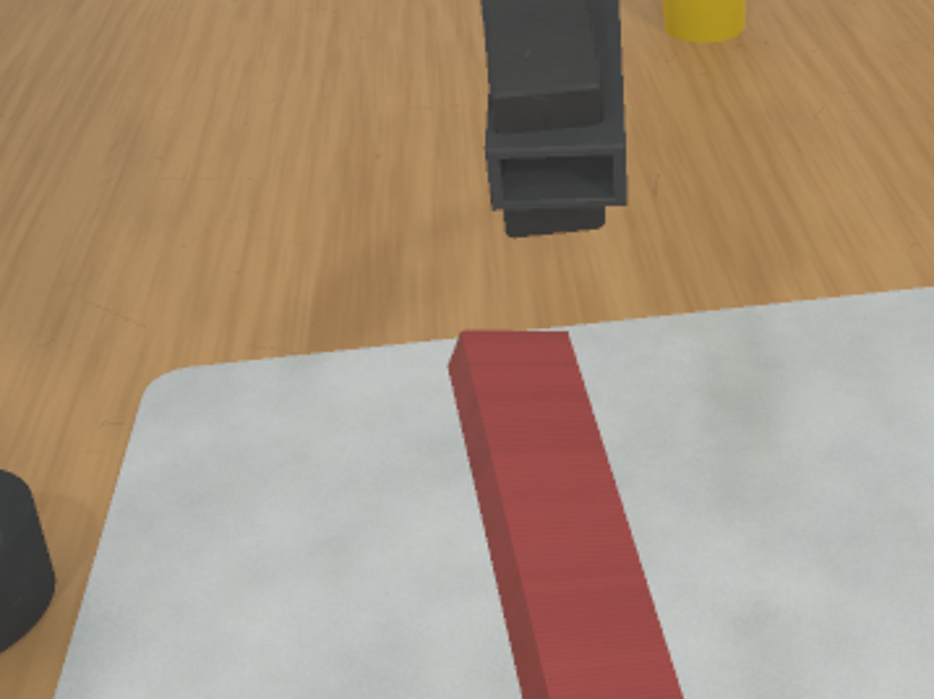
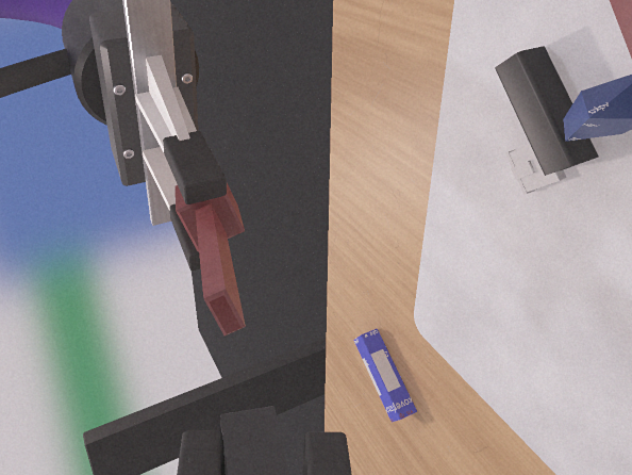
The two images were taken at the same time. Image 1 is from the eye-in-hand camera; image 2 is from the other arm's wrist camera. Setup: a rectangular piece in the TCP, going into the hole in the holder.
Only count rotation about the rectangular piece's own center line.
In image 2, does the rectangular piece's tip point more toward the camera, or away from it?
Toward
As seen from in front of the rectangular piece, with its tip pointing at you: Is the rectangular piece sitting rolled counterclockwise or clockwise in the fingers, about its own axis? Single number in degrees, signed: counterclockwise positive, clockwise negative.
22
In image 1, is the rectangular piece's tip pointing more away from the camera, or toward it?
Away
